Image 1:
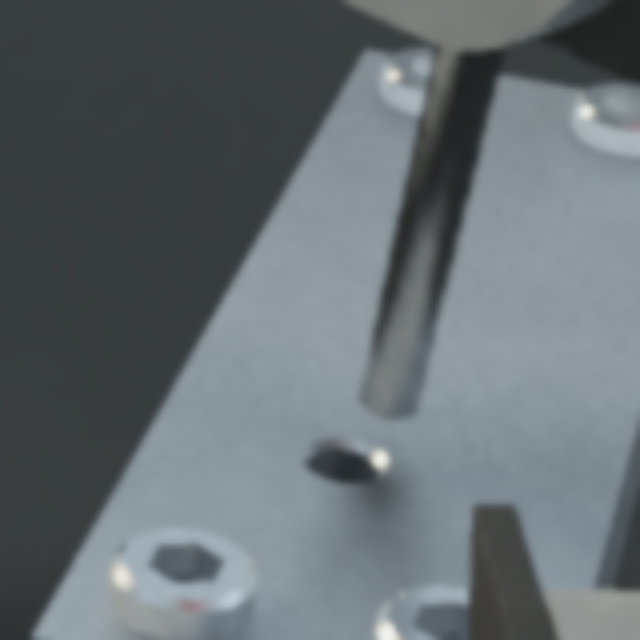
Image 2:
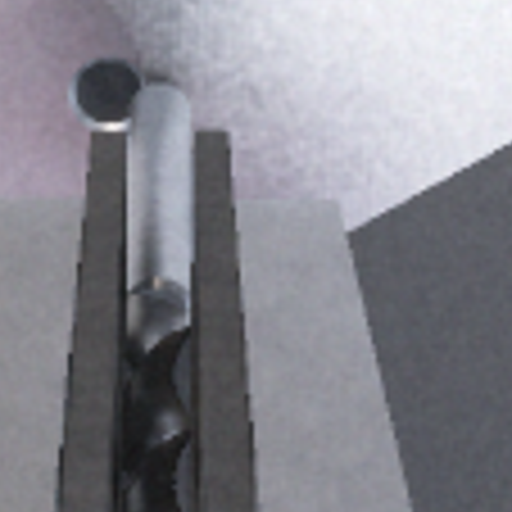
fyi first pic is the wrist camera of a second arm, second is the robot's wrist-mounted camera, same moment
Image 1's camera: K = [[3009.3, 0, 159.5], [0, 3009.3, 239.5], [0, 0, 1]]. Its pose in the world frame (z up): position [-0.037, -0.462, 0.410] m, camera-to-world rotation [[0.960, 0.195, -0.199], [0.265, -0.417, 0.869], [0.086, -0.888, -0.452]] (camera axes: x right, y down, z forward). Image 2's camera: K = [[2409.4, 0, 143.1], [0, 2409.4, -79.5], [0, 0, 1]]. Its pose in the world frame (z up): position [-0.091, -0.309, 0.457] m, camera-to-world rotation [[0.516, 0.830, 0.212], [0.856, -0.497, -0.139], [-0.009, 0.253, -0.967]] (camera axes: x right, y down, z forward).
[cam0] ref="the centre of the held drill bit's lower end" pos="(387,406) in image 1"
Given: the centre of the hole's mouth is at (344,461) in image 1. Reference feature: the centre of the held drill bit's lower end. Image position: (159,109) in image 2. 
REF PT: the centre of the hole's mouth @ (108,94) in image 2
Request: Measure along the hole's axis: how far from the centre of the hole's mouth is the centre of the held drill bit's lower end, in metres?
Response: 0.0023 m
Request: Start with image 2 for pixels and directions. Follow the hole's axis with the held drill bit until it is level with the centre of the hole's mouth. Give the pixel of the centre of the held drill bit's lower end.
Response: (159,95)
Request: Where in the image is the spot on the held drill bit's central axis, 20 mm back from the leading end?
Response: (158,292)
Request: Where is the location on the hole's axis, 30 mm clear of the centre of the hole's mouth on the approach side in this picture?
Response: (92,324)
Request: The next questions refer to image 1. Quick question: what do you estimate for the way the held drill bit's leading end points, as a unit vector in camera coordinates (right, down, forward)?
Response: [-0.15, 0.85, 0.51]
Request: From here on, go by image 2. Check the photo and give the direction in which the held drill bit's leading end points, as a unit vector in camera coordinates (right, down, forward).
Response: [0.01, -0.34, 0.94]
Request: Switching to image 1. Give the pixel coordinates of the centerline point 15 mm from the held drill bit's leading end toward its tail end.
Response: (447,148)
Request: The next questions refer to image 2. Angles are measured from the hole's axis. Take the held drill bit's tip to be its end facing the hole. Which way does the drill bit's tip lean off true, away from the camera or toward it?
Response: Toward
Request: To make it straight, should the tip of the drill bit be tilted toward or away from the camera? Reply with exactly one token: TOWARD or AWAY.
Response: AWAY
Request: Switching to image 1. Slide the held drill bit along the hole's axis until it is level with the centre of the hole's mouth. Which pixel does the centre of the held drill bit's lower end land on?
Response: (382,444)
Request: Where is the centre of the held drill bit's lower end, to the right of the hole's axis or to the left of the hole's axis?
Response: right
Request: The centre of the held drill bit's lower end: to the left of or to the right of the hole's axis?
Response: right
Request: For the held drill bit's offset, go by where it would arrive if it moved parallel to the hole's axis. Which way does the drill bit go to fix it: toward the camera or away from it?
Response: Toward the camera, 2.1 mm.
